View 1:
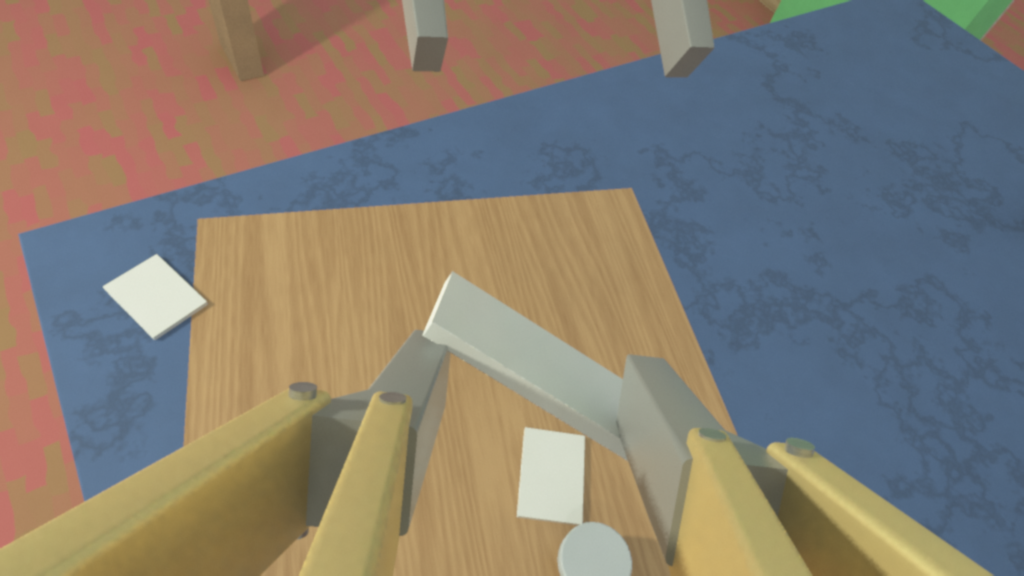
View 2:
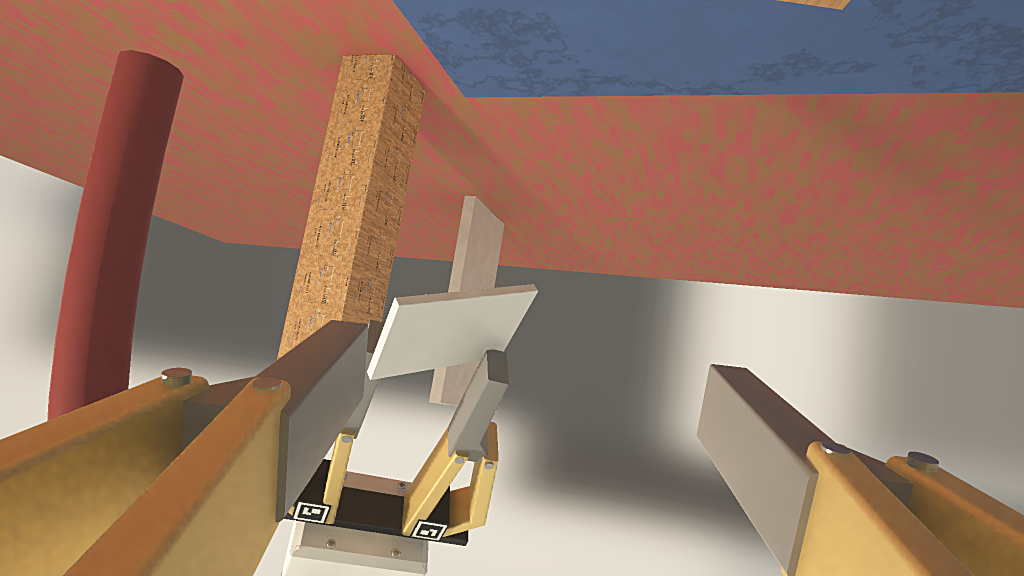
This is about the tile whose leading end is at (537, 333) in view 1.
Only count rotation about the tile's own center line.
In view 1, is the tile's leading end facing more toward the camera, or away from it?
Away
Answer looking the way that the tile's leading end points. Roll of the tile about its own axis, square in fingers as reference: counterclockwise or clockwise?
Clockwise
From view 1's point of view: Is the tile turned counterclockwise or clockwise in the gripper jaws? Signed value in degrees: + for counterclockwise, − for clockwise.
-27
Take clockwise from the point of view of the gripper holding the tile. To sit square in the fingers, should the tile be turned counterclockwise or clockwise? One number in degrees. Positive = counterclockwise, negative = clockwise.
27
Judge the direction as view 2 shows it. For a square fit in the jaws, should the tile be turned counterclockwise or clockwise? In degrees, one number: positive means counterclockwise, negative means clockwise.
-27
